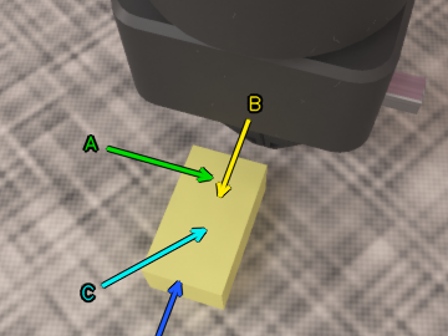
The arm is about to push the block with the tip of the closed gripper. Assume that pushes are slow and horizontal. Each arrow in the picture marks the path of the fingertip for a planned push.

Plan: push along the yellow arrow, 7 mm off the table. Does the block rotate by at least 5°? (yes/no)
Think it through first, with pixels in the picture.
The push goes from (248, 120) to (220, 195).
In the picture, it goes mostly down.
The center of mass is at (208, 226).
The push's line passes through the center of mass.
Pushing down, through the center of mass, slides it with almost no turn.
Answer: no
